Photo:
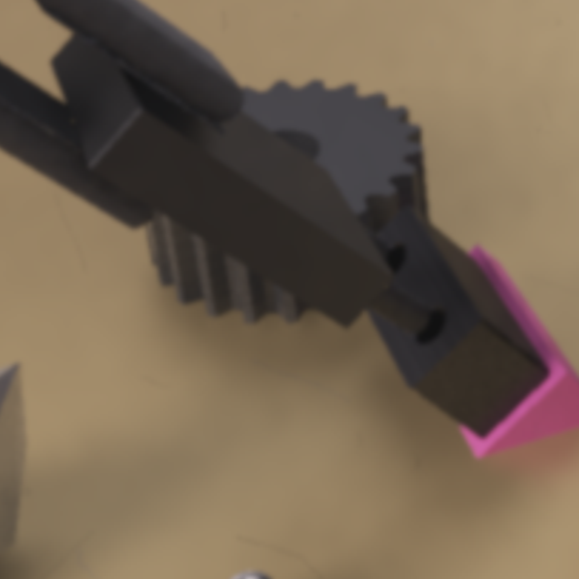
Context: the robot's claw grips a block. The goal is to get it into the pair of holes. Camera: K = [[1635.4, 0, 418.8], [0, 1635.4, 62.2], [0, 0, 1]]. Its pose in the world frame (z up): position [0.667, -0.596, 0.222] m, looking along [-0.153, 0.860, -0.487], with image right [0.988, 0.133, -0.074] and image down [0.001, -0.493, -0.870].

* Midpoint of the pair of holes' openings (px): (409, 291)
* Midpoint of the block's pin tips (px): (398, 287)
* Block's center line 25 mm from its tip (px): (296, 219)
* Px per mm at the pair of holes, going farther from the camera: 3.6
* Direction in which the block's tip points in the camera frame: [0.66, 0.52, 0.55]
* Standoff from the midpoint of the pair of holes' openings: 4.0 mm
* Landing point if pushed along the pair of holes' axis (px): (413, 298)
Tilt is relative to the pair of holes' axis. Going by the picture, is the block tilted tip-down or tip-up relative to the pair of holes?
tip-up
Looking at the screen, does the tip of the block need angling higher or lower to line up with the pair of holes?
Lower
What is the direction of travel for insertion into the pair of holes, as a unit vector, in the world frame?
[0.53, 0.27, -0.80]
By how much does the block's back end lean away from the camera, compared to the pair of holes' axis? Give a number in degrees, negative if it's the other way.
0.1
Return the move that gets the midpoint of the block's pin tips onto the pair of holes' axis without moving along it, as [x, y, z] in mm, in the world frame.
[-1.0, 1.8, 0.0]
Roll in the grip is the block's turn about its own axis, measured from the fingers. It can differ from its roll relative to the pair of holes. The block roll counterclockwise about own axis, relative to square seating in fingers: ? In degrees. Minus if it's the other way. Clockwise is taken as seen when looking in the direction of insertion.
-4.9
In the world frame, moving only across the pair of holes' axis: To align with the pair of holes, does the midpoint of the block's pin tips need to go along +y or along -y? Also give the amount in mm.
1.8 mm +y
